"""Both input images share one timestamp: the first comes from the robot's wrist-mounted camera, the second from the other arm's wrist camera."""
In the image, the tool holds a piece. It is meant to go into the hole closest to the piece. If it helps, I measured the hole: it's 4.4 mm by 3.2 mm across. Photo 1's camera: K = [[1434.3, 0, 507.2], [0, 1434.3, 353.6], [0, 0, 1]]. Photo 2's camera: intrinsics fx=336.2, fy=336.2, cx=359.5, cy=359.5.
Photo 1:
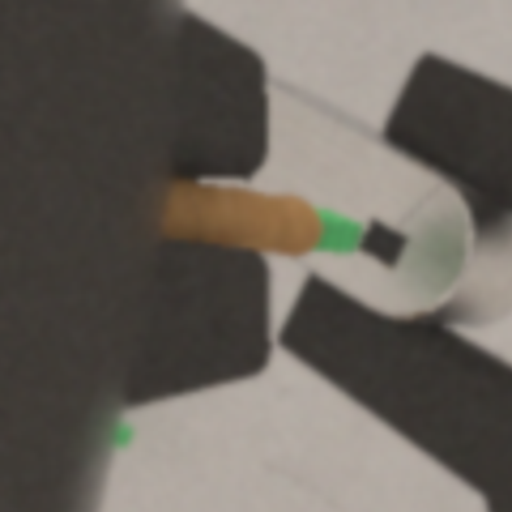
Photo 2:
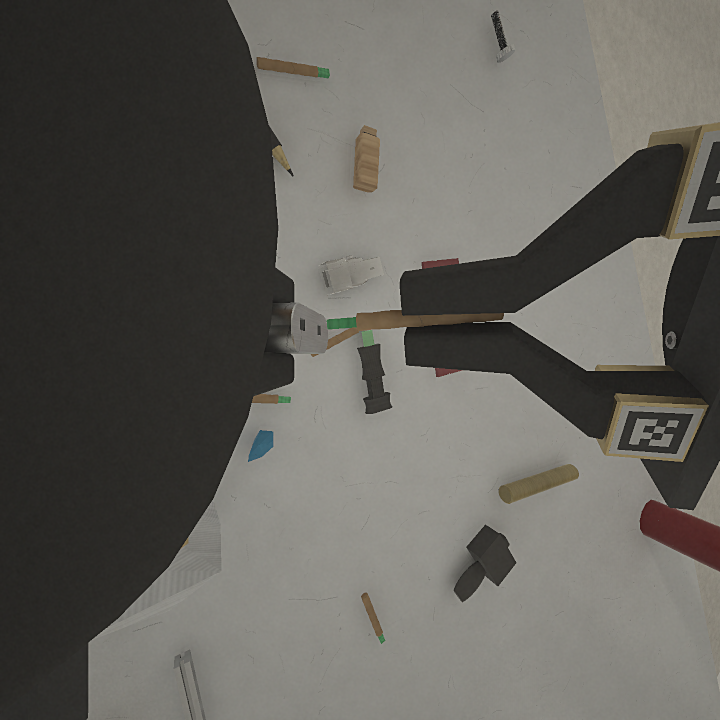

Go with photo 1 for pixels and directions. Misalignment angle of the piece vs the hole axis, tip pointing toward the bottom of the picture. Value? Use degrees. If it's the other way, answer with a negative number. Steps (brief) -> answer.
Tip at [341, 232]
20 mm back along its center line: [209, 216]
If it were straight, that would be at [210, 199]
The difference has a component of 16.9 px toward the bottom of the picture
At about 13.24 px/mm, that's 16.9 / 13.24 = 1.3 mm
Its tail end leans asin(1.3 / 20) = 4° that way, so its tip points toward the top of the picture
Answer: -4

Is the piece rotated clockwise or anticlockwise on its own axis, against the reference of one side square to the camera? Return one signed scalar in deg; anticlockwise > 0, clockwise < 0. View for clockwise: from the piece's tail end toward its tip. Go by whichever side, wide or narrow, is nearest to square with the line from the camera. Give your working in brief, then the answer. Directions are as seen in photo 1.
Across its tip, its midline runs from [336, 246] to [346, 217]
Square to the camera, that would run from [339, 247] to [343, 216]
So it's rolled about 14° clockwise
Answer: -14

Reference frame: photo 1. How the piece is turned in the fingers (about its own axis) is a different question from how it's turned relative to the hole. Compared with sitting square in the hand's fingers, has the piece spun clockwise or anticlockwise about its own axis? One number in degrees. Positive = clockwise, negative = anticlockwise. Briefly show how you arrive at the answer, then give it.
Across its tip, its midline runs from [336, 246] to [346, 217]
Square in the fingers, that would run from [341, 247] to [341, 216]
So it's rolled about 23° clockwise
Answer: 23

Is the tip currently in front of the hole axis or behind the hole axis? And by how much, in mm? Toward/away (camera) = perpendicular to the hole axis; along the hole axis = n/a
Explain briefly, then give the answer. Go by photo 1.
Photo 1: tip at [341, 232], hole at [382, 243]
Photo 2: tip at [328, 324], hole at [302, 324]
Let g be the gap along the axis, d the offset away from photo 1's camera, and s the offset downward in photo 1
s ≈ -0.1 mm
In photo 1 it looks 3.7 mm out along the axis: 0.48 g + 0.88 d = 3.7
In photo 2 it looks 7.3 mm out along the axis: 0.95 g + 0.3 d - 0.05 s = 7.3
Solving: g = 7.7 mm, d = 0.0 mm
Answer: 0.0 mm
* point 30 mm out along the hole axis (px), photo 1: [192, 195]
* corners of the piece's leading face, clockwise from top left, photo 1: [328, 209], [365, 224], [354, 254], [318, 239]
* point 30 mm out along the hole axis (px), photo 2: [409, 322]
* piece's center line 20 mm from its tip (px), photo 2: [400, 318]
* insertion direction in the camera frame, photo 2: [-0.99, 0.00, 0.14]
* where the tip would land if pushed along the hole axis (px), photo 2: [302, 324]
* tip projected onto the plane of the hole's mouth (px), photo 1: [382, 242]
